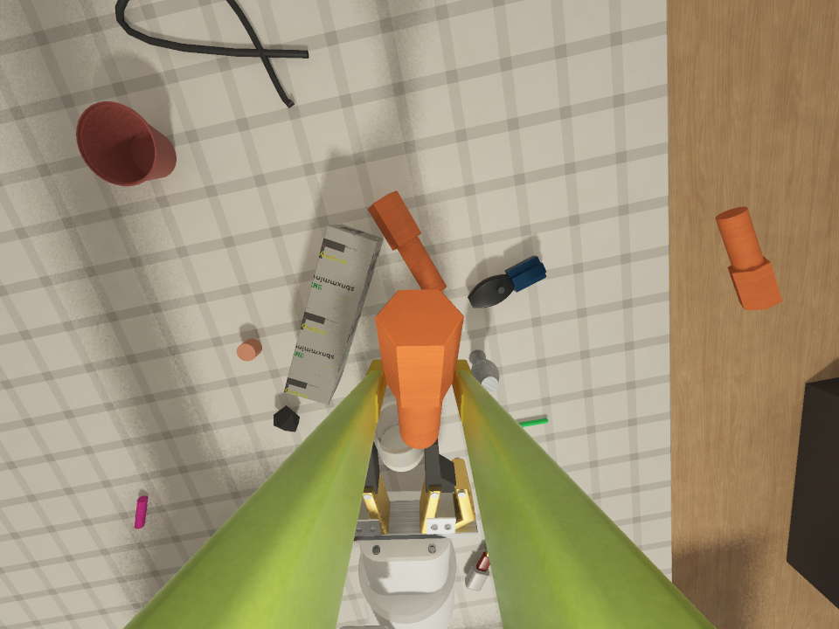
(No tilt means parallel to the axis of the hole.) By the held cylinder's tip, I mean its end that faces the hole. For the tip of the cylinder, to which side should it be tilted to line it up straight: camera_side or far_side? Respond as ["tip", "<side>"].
["tip", "far_side"]

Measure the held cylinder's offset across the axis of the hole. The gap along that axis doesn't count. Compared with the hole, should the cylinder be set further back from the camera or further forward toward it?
Further back

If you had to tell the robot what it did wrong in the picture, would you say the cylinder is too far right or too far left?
I'd say it's too far right.
